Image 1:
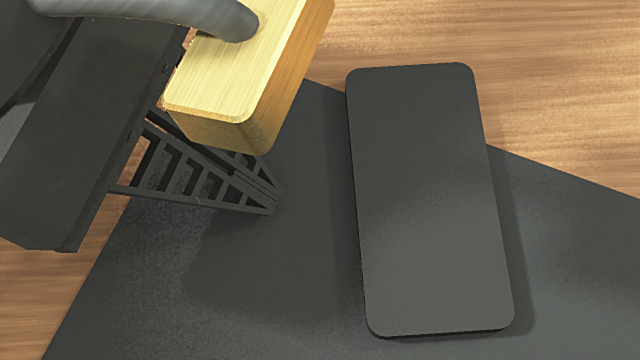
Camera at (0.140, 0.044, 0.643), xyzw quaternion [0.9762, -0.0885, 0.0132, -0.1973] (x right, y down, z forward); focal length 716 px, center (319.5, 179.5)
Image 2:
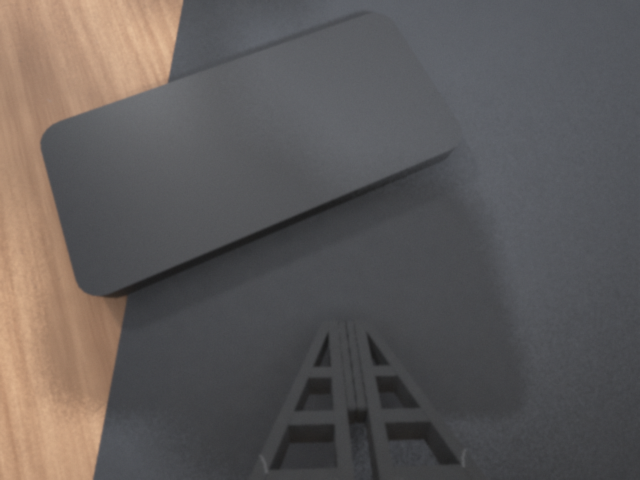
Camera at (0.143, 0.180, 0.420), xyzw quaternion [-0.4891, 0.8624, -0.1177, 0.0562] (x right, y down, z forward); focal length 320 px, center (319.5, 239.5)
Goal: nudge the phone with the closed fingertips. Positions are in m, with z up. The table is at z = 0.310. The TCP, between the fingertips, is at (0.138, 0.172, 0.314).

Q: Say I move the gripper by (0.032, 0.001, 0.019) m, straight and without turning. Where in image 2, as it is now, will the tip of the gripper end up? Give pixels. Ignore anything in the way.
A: (289, 228)

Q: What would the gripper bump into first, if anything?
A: Nothing

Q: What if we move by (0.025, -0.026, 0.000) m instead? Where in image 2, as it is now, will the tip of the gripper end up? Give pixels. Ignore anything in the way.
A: (370, 224)
